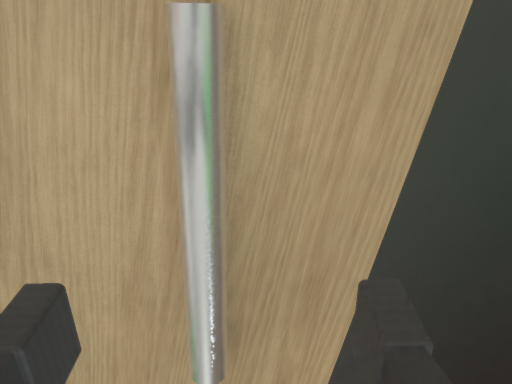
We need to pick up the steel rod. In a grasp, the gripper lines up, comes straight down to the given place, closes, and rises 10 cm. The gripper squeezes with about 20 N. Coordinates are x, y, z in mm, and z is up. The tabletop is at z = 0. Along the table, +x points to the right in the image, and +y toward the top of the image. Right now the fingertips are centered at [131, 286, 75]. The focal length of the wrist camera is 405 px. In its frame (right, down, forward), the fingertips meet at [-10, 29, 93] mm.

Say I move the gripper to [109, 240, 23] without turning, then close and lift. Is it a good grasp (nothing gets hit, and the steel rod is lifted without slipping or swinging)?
No.

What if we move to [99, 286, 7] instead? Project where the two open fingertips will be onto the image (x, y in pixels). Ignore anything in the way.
[62, 192] and [230, 190]

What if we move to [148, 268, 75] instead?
[160, 374] and [418, 371]

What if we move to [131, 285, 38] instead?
[123, 237] and [327, 234]

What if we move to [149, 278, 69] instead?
[163, 324] and [417, 321]
